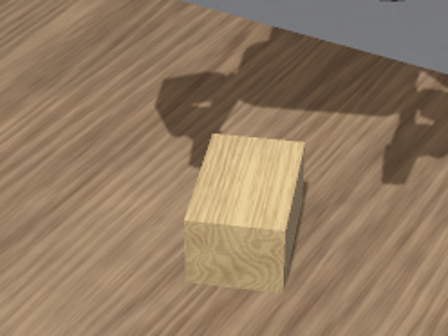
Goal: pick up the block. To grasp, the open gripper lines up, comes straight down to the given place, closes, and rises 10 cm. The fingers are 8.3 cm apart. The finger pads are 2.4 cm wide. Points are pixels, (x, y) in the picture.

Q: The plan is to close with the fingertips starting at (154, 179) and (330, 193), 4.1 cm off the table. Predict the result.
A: The fingers miss it, and close on air.
